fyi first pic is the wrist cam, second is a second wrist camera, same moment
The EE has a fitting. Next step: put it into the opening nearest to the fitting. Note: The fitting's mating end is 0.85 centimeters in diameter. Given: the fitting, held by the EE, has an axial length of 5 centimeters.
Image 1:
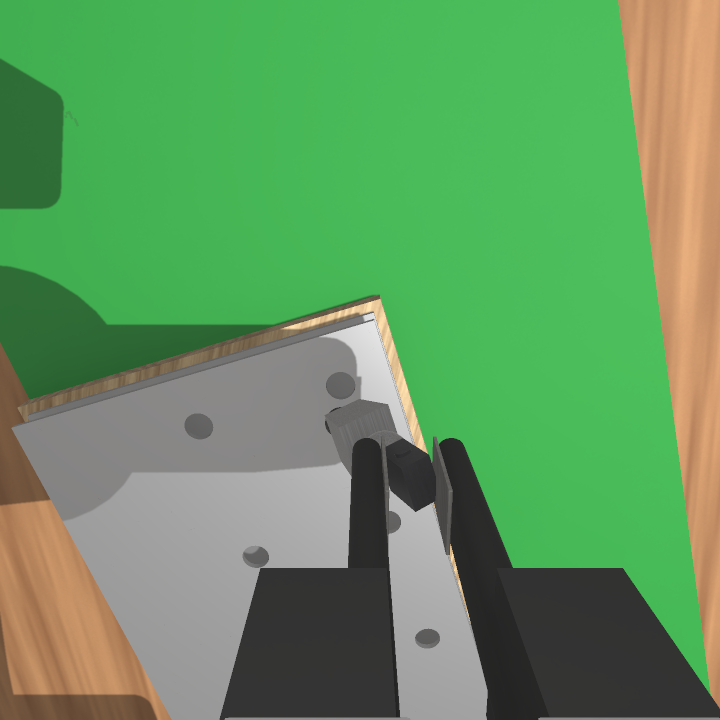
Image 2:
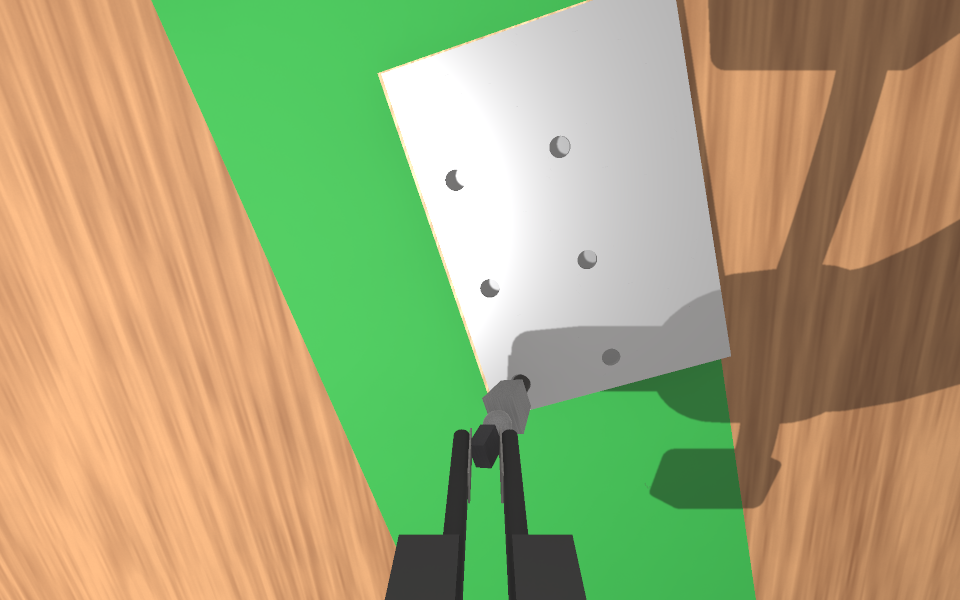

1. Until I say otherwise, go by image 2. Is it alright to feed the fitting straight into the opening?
No. Tilt the fitting's tail end 24 deg right and 5 deg to the near side, pivoting on its tip. Shift the fitting 1.3 mm left and 6.2 mm to the far side. Then guide it straight in.
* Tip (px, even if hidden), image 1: [338, 421]
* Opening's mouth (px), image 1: [340, 385]
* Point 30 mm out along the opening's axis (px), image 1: [336, 429]
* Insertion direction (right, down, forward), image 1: [0.00, -0.31, 0.95]
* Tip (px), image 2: [522, 382]
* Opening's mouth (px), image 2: [519, 382]
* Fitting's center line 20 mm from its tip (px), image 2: [507, 408]
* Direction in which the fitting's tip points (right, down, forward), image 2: [0.39, -0.41, 0.83]
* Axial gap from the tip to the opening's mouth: 11.7 mm
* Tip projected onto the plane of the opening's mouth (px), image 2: [520, 370]
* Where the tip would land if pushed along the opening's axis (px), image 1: [340, 404]

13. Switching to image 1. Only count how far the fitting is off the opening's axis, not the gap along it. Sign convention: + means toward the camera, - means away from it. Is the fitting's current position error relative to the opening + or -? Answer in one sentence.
The error is -.

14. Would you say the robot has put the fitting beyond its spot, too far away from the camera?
Yes
